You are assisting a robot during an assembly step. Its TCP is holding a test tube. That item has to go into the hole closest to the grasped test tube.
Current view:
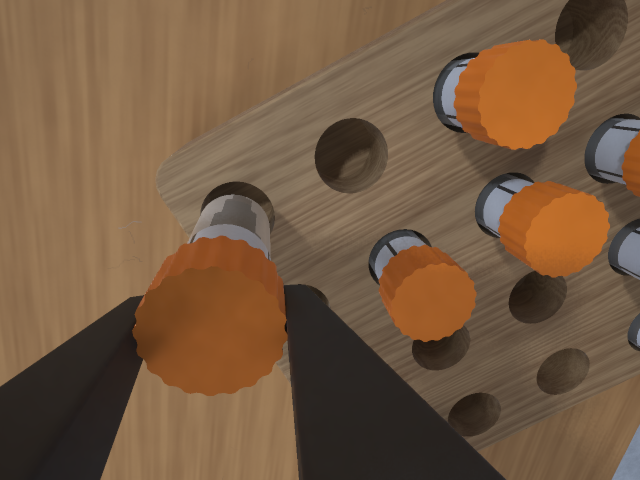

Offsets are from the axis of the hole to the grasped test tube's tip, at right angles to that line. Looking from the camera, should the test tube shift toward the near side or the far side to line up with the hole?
Far side
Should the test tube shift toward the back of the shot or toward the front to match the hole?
Toward the back
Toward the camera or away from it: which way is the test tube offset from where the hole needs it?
Toward
